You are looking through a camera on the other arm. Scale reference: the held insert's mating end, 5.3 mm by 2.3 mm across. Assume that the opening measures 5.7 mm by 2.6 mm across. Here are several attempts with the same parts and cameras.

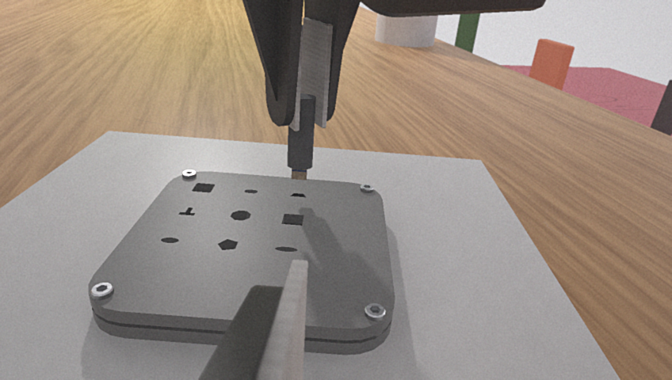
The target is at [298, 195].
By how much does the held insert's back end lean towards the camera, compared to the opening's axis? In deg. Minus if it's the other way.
0
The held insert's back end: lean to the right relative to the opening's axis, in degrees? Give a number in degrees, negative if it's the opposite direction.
0

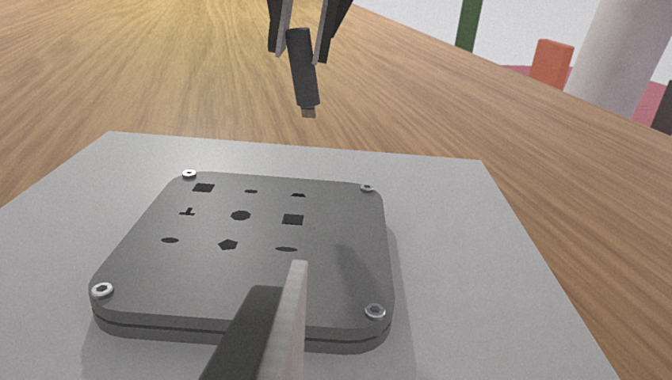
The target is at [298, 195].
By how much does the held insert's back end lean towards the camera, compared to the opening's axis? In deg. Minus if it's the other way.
+1
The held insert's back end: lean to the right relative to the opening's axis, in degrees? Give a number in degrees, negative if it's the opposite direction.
-11

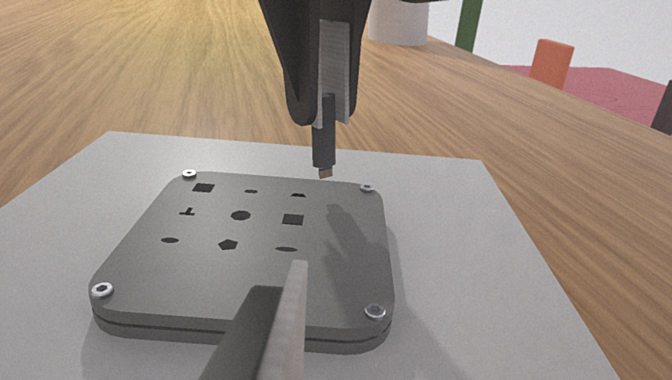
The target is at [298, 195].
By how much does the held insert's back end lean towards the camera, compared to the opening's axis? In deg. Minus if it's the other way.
-3
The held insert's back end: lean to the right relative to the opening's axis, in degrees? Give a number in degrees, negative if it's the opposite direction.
-4

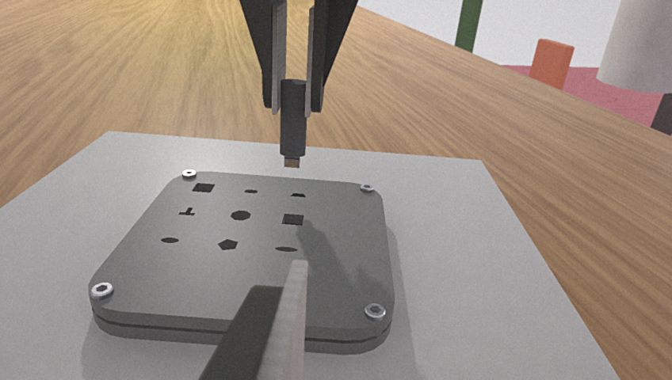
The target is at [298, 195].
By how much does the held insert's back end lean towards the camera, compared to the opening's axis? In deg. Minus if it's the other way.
0
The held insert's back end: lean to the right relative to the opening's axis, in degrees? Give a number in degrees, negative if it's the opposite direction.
0

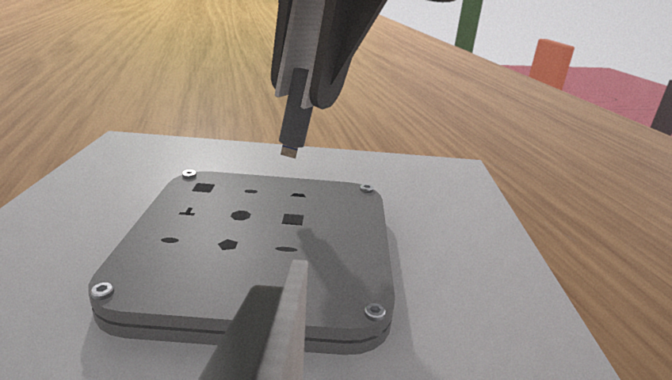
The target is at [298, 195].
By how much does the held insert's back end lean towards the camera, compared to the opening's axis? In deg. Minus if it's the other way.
+1
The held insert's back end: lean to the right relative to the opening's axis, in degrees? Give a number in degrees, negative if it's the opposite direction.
+10

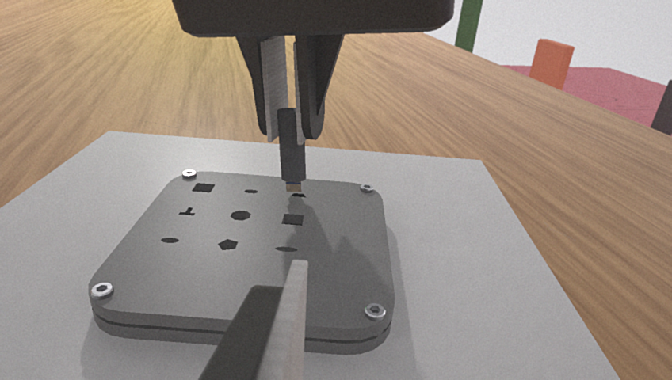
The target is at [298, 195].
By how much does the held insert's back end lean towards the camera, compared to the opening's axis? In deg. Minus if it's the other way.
-1
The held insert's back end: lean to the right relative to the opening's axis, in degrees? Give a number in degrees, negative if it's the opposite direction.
-4

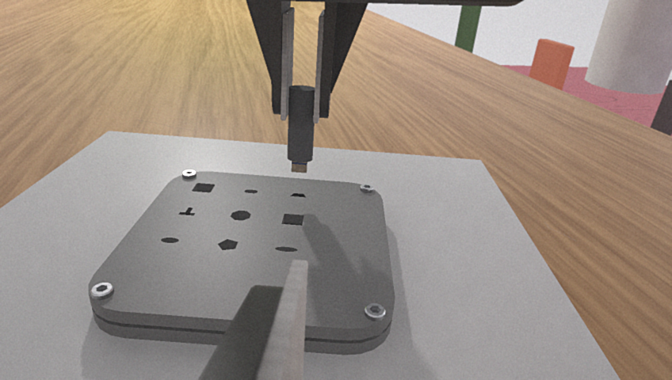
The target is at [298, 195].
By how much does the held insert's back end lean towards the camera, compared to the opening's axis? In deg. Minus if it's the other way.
0
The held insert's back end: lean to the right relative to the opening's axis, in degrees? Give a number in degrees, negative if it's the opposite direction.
0
